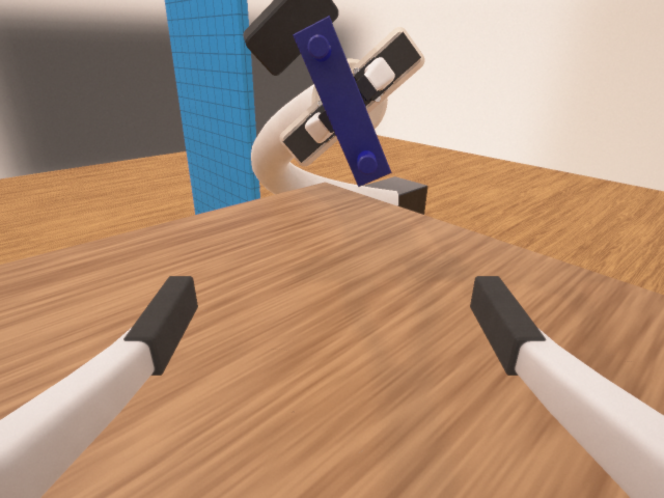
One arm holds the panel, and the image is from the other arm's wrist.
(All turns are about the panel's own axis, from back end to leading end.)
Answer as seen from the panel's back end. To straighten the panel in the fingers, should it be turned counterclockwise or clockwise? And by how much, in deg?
16° clockwise

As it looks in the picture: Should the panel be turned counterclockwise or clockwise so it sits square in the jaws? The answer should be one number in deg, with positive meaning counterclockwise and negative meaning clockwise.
16

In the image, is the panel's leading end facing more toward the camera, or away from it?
toward

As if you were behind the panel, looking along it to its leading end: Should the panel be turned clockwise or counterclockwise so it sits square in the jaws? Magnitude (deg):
16° clockwise
